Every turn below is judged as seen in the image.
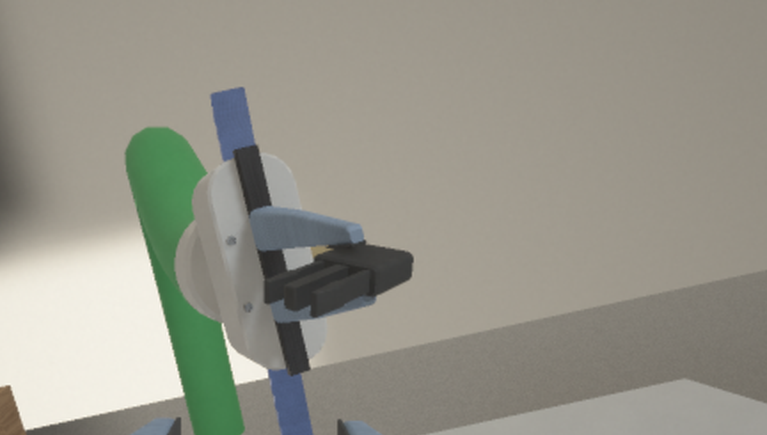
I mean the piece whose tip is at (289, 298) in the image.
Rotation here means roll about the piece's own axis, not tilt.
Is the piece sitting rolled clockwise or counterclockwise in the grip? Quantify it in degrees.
Clockwise, 17.4 deg
